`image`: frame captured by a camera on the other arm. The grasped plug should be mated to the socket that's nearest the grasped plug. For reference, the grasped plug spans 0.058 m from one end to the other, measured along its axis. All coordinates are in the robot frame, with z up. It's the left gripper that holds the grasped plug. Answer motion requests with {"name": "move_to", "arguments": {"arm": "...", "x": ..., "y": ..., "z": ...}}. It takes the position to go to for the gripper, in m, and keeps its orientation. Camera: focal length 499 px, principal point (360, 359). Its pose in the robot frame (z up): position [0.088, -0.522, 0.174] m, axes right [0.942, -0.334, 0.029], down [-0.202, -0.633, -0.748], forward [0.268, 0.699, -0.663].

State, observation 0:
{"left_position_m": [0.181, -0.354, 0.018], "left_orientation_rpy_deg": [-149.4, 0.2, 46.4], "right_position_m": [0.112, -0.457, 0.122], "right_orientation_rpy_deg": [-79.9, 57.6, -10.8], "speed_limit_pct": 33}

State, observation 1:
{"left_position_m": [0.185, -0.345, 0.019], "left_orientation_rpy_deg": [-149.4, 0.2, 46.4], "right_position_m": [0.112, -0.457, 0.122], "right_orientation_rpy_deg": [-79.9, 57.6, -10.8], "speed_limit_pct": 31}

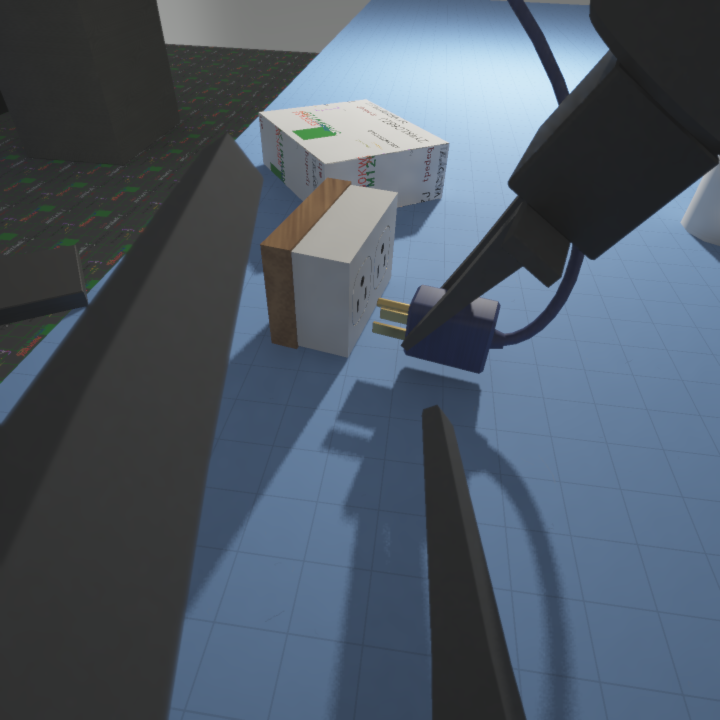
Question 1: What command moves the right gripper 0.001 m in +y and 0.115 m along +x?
{"name": "move_to", "arguments": {"arm": "right", "x": 0.227, "y": -0.456, "z": 0.122}}
